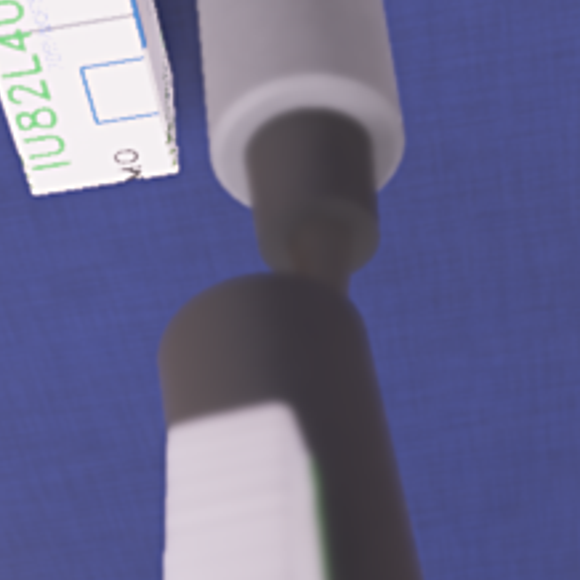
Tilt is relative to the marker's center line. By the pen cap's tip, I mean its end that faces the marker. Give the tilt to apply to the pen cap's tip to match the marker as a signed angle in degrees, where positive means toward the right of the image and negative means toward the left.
+3°
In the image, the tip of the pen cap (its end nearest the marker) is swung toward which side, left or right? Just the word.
left
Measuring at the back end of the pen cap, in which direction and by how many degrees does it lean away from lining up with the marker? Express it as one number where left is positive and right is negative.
-3°
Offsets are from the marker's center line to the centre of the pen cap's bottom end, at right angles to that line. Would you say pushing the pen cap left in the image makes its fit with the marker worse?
Yes
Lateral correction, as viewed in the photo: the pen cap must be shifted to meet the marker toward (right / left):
Right
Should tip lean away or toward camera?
toward
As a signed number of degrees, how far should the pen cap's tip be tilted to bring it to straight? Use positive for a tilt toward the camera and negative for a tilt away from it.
+6°
